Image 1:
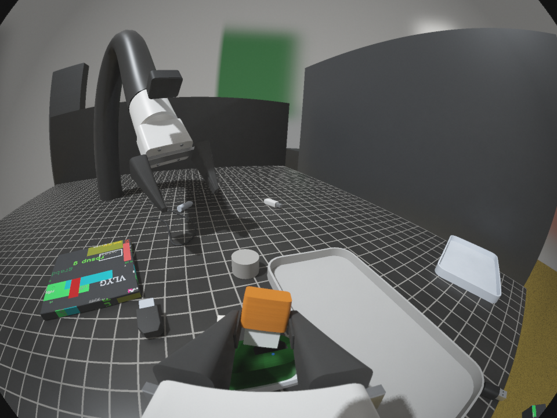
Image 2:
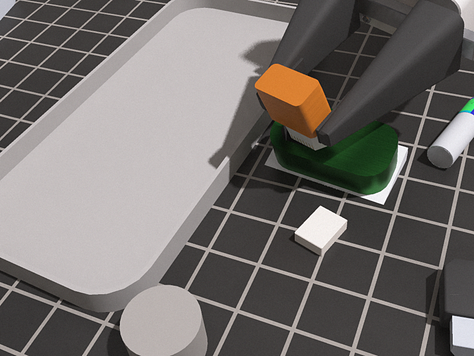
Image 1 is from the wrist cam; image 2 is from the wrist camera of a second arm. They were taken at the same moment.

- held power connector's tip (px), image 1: (260, 342)
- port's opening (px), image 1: (269, 346)
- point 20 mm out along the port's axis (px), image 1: (268, 325)
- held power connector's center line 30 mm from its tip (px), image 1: (266, 306)
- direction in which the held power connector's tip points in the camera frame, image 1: [-0.16, 0.99, 0.02]
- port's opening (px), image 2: (302, 134)
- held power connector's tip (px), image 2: (310, 136)
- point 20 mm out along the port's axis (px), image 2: (297, 111)
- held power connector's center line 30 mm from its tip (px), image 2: (292, 97)
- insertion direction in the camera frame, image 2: [0.21, 0.49, 0.85]
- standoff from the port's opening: 4.5 mm
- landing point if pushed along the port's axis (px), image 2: (311, 141)
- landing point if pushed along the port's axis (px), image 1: (260, 346)
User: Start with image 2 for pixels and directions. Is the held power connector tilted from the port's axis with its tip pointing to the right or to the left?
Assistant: right
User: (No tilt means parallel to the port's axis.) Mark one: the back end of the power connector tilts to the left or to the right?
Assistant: left
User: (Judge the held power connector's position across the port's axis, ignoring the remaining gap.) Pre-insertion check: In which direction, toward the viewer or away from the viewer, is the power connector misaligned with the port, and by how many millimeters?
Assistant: Toward the viewer, 5.0 mm
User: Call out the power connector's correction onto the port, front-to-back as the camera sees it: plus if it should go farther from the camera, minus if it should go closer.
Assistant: +5.0 mm
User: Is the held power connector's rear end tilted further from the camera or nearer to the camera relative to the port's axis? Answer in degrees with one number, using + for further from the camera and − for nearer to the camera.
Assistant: +6
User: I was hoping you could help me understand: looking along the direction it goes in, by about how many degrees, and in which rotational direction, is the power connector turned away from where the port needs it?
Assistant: 15° clockwise
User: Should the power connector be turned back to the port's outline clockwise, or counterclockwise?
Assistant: counterclockwise
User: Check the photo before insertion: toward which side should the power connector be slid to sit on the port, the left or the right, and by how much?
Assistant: The left, 3.9 mm
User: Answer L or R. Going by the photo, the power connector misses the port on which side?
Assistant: R
